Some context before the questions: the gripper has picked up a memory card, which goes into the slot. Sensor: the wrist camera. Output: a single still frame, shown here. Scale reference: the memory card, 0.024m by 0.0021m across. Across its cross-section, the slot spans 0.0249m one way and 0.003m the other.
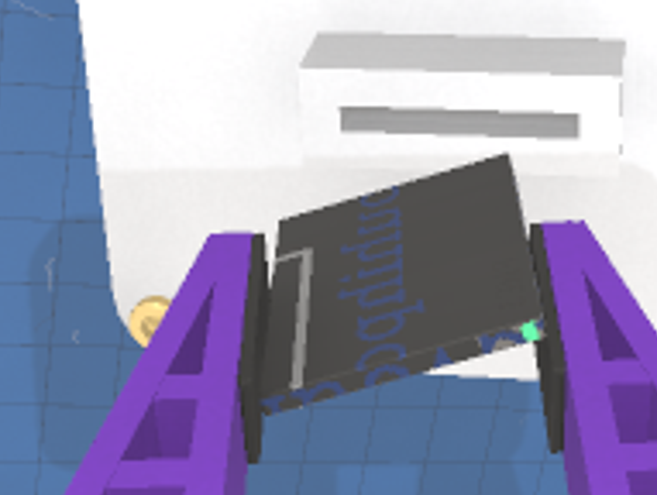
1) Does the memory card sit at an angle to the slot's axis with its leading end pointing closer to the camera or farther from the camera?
Farther
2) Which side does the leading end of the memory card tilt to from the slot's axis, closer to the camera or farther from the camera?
Farther
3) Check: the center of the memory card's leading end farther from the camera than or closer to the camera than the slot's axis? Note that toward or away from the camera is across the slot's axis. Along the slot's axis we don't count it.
Farther
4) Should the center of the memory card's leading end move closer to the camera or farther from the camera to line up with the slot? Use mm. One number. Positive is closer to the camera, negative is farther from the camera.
5.7
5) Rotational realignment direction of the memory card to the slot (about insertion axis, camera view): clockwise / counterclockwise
clockwise
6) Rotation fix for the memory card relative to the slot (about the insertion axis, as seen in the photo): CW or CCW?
CW
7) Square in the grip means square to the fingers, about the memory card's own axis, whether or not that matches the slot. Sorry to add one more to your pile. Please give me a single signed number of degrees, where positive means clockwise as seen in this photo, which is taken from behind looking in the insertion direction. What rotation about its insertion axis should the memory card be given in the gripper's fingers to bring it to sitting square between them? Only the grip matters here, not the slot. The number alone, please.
16
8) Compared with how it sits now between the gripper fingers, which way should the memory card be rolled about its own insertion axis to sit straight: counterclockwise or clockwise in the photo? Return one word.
clockwise
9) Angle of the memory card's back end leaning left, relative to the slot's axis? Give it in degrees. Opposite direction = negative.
-9
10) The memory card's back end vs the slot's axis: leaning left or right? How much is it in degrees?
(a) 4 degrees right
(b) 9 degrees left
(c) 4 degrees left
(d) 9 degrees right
d
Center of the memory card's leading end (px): (396, 194)
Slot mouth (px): (458, 122)
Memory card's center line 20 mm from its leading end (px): (399, 294)
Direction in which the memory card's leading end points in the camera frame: [-0.01, -0.38, 0.93]
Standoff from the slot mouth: 8.3 mm
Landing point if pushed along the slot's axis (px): (407, 159)
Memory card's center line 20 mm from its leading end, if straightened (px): (361, 296)
